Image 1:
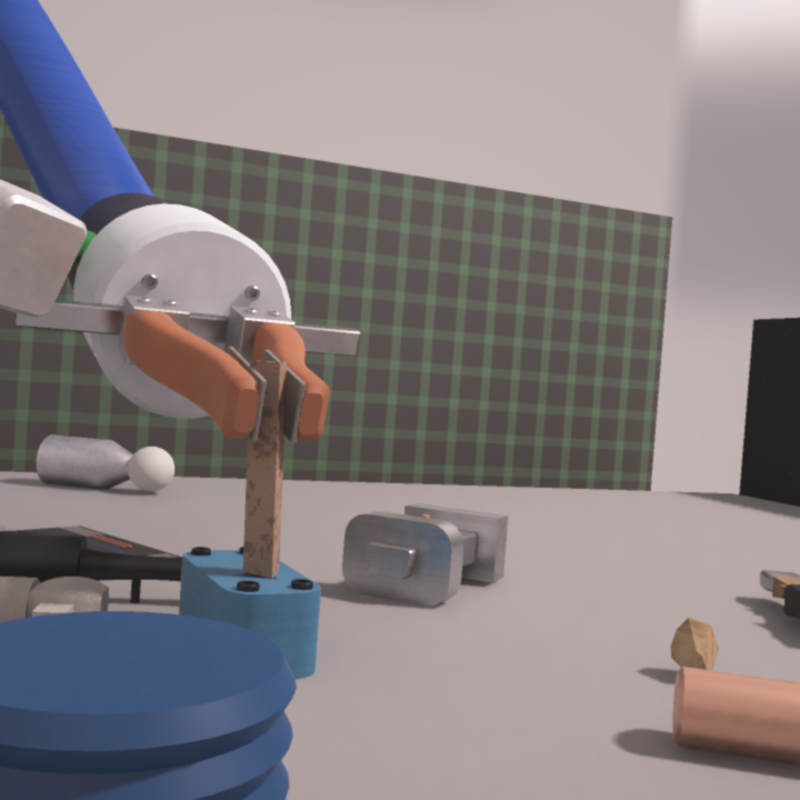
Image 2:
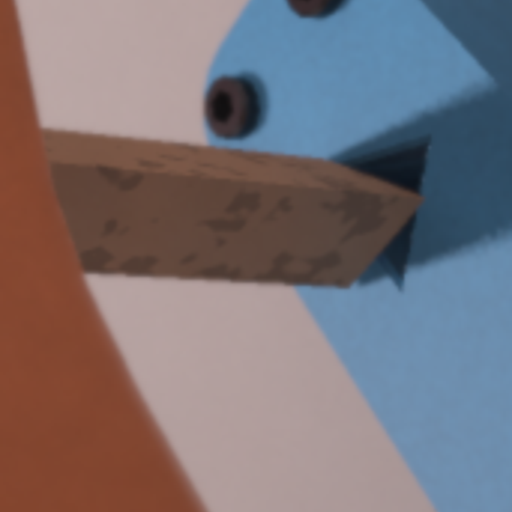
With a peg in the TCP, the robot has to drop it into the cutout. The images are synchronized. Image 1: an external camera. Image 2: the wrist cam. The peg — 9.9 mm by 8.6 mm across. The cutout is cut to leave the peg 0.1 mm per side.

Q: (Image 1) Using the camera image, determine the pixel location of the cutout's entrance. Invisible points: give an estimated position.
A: [258, 574]
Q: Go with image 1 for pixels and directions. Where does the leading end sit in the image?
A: [264, 573]
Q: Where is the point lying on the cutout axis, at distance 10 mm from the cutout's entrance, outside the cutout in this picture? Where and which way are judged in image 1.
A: [260, 536]
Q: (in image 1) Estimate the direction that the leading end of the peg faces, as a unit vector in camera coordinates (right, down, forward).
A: [-0.04, 1.00, 0.05]
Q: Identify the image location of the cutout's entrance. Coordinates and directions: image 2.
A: [380, 198]
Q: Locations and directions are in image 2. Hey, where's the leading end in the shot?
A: [364, 214]
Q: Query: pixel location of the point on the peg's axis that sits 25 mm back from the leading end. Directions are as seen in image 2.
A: [88, 190]
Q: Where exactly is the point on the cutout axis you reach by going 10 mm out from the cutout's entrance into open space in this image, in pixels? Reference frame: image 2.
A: [274, 193]
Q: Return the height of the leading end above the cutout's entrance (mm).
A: 0.3 mm
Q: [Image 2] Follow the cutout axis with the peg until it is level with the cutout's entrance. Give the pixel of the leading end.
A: [367, 214]
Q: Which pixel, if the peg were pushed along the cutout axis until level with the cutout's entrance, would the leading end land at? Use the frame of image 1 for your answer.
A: [264, 574]
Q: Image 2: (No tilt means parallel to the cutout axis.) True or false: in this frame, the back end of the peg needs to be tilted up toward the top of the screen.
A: False
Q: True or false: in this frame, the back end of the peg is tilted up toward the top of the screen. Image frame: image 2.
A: True
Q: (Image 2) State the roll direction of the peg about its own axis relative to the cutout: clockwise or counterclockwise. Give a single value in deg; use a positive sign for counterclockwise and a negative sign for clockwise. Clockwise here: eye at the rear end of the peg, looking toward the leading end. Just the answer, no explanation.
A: -30
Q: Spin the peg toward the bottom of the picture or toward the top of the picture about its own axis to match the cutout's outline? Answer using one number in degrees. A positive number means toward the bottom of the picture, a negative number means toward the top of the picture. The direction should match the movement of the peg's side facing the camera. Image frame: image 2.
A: -30
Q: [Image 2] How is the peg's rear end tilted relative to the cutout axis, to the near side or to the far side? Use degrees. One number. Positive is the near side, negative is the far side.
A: 1
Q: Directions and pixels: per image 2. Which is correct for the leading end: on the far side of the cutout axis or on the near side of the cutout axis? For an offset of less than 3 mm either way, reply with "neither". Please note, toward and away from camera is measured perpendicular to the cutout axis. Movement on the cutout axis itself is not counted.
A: neither
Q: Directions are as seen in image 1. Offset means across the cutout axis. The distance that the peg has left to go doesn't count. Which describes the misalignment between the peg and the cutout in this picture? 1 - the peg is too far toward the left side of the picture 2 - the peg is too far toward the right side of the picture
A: 2
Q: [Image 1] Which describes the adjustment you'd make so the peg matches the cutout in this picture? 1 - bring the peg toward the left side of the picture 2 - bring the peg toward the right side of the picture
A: 1
